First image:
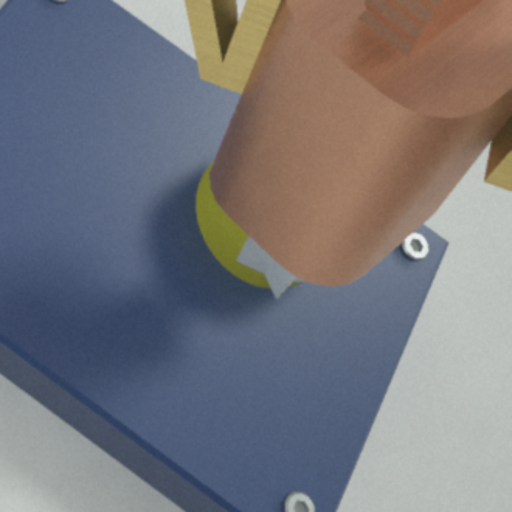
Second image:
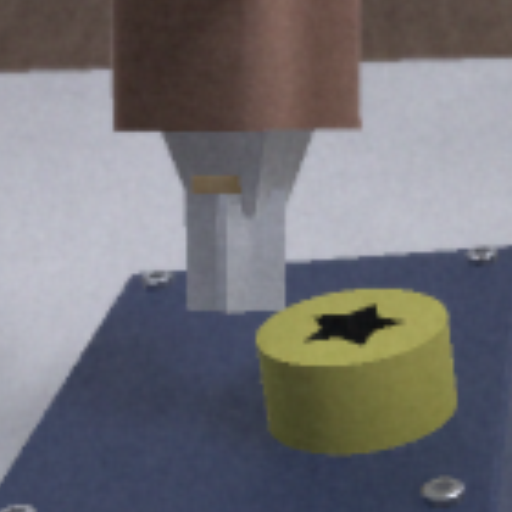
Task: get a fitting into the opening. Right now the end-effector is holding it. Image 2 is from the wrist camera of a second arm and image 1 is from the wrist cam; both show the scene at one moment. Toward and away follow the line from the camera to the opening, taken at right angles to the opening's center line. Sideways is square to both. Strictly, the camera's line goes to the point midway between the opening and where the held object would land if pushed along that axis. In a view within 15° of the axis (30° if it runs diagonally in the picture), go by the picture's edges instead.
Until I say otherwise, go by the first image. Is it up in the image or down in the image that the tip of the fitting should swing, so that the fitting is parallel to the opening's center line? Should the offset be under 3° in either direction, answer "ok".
up
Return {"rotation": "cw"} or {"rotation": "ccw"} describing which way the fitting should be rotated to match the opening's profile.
{"rotation": "ccw"}
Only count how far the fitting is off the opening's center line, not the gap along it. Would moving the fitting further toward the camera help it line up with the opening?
No
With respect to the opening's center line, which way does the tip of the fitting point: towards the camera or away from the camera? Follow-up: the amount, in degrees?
away, 5°
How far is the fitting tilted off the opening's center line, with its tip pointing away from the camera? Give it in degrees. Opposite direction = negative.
5
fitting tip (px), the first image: [280, 260]
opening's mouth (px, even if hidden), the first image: [300, 195]
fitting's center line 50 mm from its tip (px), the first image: [426, 11]
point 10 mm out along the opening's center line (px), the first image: [341, 172]
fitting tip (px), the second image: [239, 308]
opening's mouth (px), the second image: [351, 325]
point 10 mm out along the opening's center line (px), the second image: [340, 241]
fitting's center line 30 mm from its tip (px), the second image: [237, 39]
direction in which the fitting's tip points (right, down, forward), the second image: [0.01, 1.00, -0.01]
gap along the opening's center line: 3.1 mm
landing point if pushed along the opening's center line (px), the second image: [243, 334]
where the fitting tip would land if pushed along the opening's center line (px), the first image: [268, 266]
